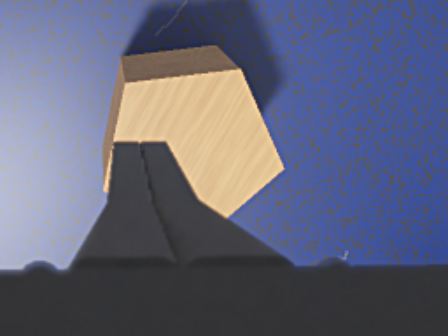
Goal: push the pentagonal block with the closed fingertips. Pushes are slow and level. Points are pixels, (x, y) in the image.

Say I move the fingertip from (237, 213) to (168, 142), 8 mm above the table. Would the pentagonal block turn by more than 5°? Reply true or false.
true
